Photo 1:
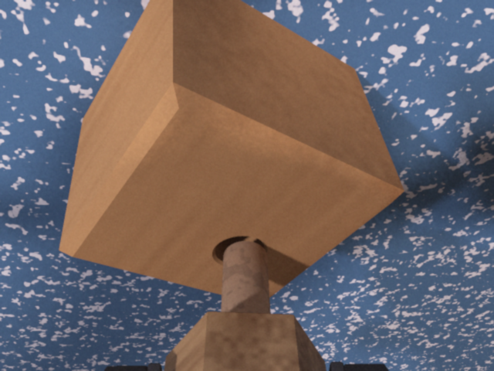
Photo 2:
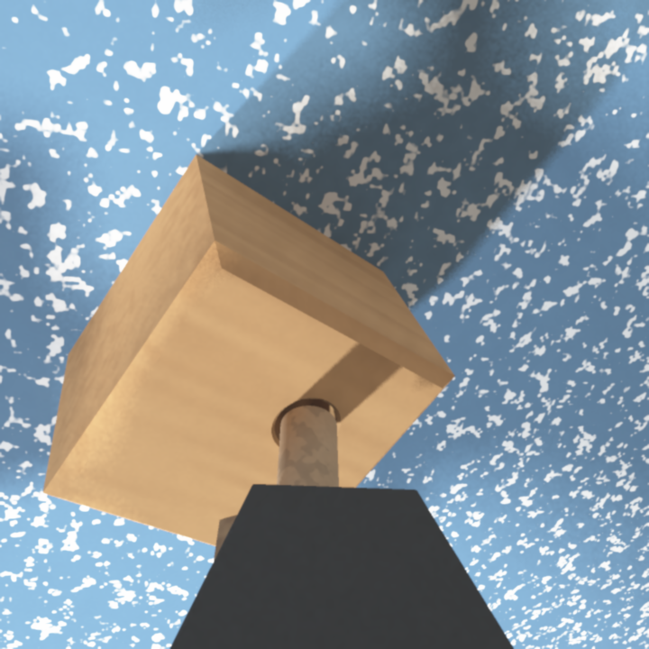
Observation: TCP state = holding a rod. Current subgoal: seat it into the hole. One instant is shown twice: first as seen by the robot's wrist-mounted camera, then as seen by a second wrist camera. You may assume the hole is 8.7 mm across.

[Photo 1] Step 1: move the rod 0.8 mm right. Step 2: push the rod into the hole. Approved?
Not yet. That move goes the wrong way. Swing the rod's tail end 4° right and 13° to the far side, pivoting on its tip. Shift the rod 0.8 mm left. Then slide it straight in.
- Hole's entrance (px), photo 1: (240, 252)
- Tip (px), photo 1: (245, 257)
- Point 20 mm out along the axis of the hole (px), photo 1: (252, 365)
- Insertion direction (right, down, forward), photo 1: [-0.10, -0.74, 0.66]
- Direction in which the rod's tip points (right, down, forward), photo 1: [-0.01, -0.58, 0.81]
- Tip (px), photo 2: (308, 426)
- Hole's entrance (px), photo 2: (306, 426)
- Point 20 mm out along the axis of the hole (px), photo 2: (343, 541)
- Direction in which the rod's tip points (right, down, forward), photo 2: [-0.01, -0.58, 0.81]
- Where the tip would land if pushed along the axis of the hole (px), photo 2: (307, 421)
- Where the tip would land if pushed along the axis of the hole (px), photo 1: (244, 252)
